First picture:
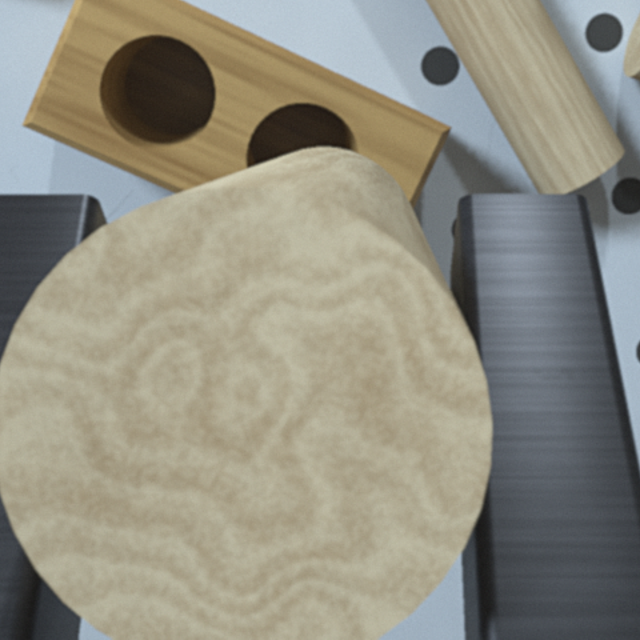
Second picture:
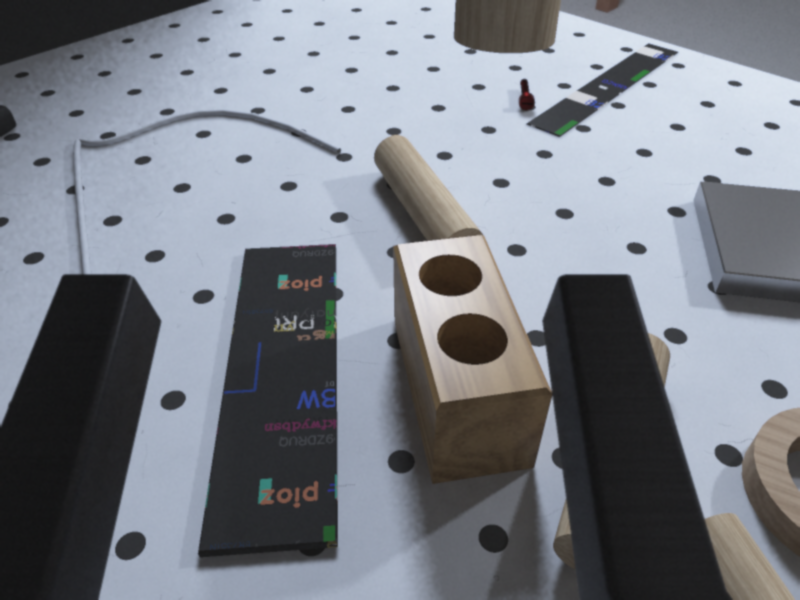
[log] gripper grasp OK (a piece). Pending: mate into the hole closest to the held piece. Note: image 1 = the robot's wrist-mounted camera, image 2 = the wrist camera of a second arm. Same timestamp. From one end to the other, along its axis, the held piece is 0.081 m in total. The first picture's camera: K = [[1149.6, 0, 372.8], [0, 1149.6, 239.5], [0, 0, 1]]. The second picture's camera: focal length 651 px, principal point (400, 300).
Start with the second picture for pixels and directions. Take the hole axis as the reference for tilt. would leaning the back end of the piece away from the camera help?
no
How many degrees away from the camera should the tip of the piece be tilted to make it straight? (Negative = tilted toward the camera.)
6.4°
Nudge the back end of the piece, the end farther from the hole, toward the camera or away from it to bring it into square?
Toward the camera
